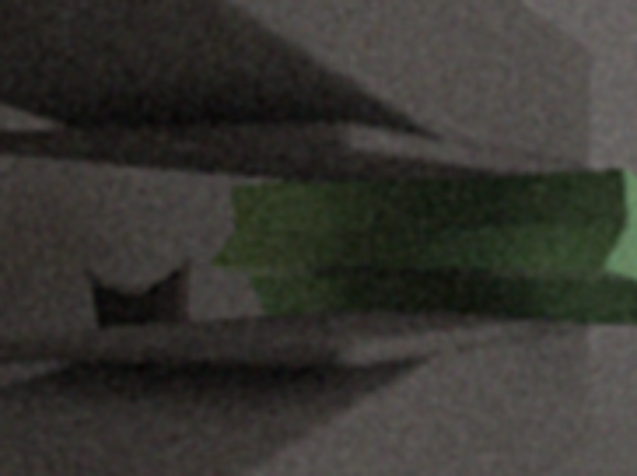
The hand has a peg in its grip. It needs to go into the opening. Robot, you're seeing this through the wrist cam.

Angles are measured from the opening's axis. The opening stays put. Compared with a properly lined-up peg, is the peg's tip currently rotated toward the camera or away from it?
The tip is rotated 3° toward the camera.
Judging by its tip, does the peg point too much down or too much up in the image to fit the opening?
down
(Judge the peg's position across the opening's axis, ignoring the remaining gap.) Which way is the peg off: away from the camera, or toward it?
away
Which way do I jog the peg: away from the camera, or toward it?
toward
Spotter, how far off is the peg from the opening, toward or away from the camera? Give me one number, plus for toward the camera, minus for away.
-1.8 mm
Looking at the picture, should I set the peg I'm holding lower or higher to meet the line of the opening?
lower
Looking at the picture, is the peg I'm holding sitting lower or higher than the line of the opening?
higher
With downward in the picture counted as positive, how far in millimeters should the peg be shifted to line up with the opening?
+7.6 mm
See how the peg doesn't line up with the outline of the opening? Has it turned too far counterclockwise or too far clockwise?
clockwise
